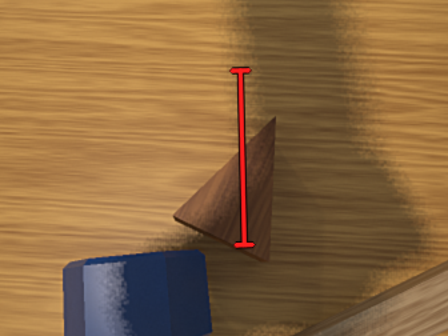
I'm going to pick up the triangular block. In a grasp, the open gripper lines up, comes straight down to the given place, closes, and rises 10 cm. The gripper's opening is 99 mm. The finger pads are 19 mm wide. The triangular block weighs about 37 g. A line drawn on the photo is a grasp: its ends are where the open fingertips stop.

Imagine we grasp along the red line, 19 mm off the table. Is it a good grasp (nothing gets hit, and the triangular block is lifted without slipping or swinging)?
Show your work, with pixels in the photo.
Open fingertips: (244, 244) and (240, 70)
Way in: a finger hits the triangular block at (263, 246).
Answer: No.
